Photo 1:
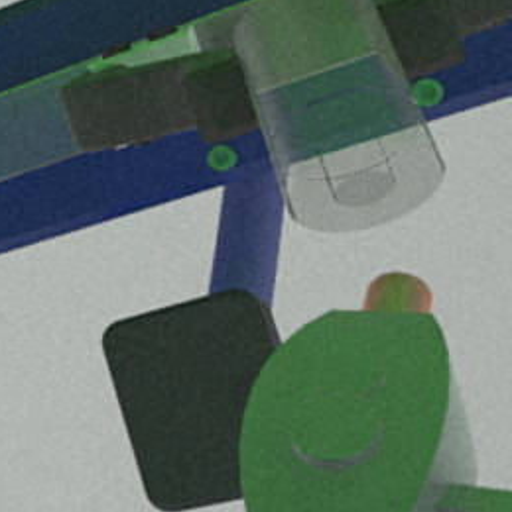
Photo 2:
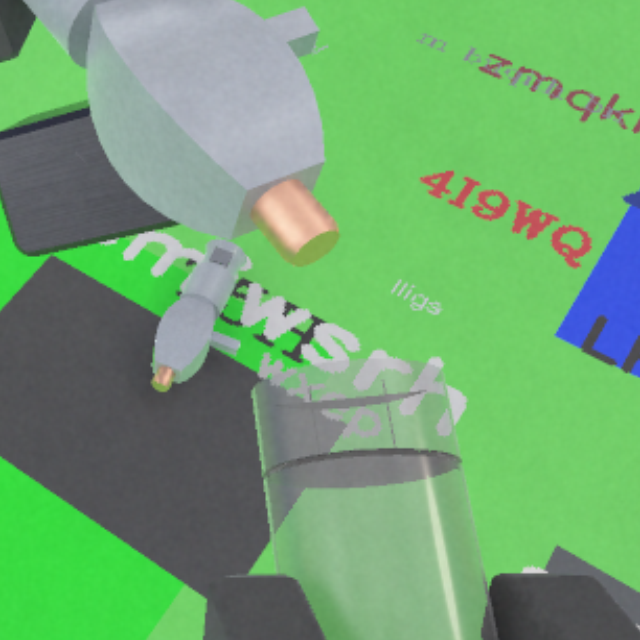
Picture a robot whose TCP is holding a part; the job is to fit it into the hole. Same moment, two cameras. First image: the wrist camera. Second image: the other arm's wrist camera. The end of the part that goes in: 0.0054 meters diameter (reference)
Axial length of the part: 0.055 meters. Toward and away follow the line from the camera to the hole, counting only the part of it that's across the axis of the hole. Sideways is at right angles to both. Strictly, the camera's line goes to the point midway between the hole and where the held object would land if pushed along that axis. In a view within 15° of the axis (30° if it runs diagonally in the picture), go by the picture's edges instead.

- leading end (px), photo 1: (401, 288)
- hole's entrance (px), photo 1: (364, 189)
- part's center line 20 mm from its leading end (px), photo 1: (356, 466)
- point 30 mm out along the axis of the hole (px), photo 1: (469, 467)
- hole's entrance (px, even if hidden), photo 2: (345, 385)
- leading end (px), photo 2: (316, 248)
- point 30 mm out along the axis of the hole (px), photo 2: (292, 67)
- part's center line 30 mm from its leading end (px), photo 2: (134, 32)
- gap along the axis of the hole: 12.5 mm
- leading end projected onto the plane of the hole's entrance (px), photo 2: (339, 390)
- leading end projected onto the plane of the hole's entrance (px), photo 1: (361, 183)

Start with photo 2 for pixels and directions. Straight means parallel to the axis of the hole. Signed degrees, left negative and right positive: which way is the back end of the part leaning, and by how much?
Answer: -27°

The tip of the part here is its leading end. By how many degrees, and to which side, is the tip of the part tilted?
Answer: 27° to the right

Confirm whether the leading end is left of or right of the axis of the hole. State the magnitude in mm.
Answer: left, 0.5 mm

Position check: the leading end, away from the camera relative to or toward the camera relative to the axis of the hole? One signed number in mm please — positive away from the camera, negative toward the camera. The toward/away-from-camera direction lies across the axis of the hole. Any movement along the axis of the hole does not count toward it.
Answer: 1.2

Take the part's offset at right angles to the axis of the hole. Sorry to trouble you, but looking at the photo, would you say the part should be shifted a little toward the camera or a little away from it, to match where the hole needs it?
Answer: toward

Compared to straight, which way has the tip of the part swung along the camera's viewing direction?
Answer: Toward the camera

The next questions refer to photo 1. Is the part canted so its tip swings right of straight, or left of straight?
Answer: Right

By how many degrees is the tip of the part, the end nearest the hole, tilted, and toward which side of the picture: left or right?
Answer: 23° to the right
